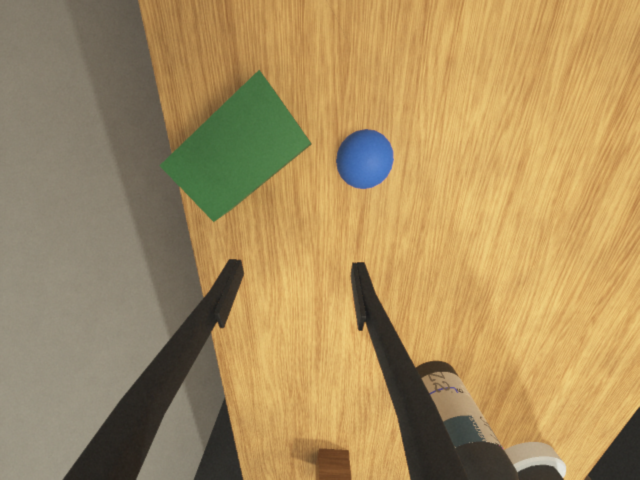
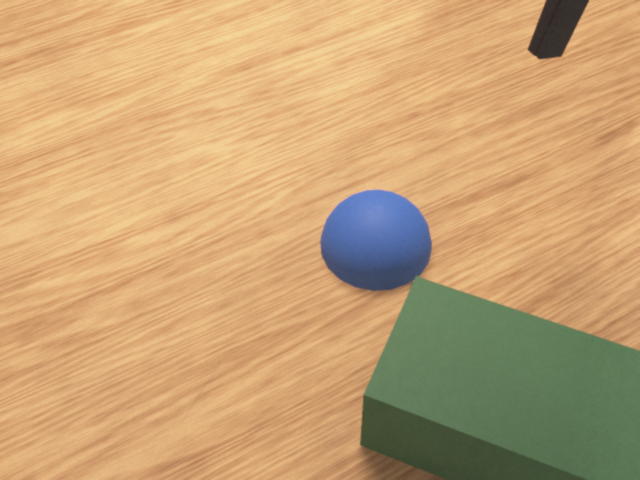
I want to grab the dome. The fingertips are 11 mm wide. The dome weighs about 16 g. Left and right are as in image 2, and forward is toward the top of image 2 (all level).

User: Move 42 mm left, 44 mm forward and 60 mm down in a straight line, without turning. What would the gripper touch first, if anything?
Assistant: Nothing
